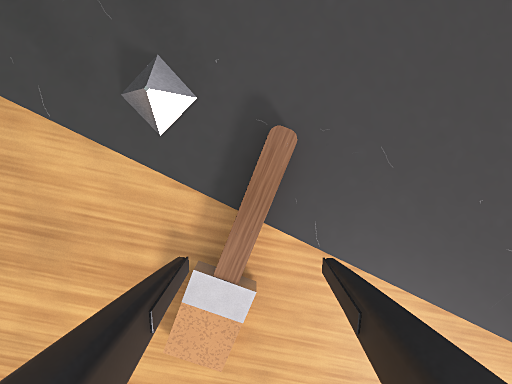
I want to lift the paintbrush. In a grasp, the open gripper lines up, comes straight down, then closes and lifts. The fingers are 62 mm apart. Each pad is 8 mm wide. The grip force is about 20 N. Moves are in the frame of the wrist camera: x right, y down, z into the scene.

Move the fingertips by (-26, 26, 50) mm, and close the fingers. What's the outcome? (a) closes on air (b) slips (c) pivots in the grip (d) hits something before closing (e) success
e

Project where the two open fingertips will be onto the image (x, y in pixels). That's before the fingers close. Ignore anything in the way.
(174, 276) and (263, 277)

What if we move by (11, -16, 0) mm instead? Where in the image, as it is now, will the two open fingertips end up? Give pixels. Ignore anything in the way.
(211, 228) and (344, 229)

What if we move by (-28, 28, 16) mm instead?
(146, 305) and (261, 306)

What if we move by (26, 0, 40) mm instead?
(247, 243) and (343, 244)

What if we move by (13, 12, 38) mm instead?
(227, 262) and (324, 263)
